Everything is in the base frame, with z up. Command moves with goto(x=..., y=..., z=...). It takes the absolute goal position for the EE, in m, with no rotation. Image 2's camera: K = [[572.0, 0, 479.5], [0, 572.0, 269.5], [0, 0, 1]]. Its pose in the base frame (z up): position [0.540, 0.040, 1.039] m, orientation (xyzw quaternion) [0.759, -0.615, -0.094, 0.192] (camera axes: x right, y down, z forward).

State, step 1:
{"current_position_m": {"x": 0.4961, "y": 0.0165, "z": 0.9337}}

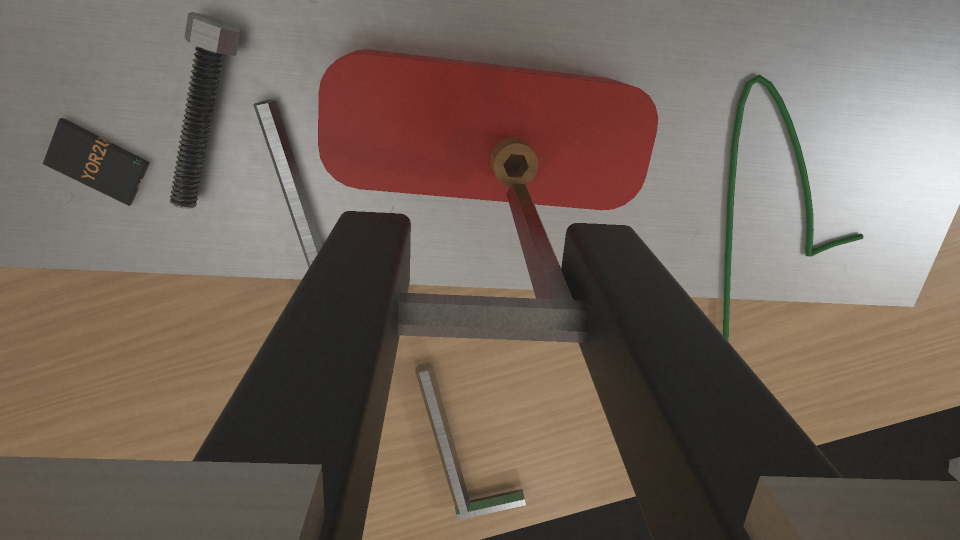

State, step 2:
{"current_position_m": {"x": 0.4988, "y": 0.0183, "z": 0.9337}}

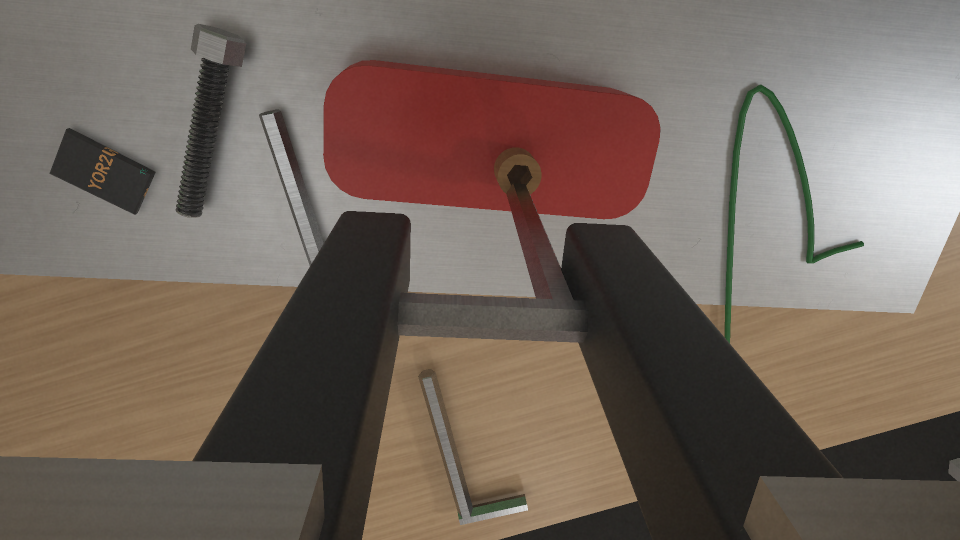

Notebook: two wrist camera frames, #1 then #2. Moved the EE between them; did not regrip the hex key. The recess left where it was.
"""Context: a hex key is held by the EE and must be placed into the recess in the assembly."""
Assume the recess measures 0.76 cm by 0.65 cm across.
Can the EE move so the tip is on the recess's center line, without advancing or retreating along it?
goto(x=0.5035, y=0.0188, z=0.9337)
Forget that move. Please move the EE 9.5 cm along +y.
goto(x=0.4988, y=0.1133, z=0.9337)
